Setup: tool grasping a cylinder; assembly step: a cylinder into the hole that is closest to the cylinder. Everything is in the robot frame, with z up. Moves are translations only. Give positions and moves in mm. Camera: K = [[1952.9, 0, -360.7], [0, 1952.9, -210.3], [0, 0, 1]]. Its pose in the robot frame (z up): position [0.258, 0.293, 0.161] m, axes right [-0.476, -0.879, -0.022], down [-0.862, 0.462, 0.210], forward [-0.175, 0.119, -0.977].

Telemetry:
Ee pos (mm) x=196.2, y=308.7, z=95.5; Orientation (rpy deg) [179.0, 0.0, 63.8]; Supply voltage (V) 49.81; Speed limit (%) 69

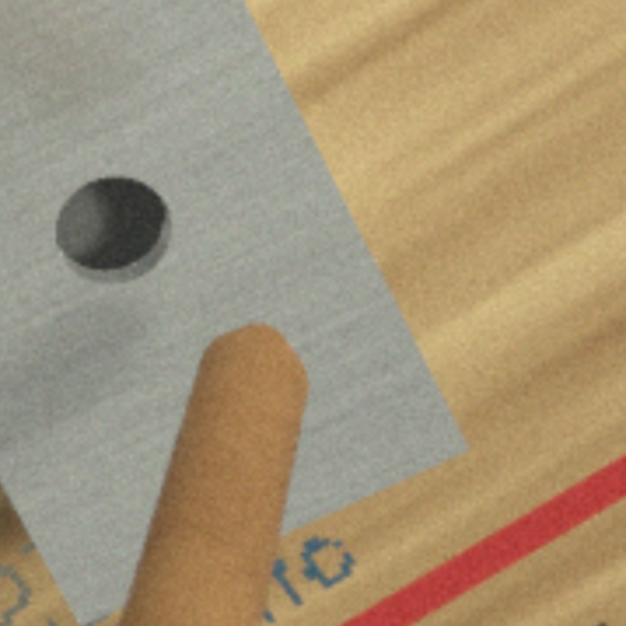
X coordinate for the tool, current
196.2 mm
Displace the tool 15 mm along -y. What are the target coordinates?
x=196.2, y=293.7, z=95.5
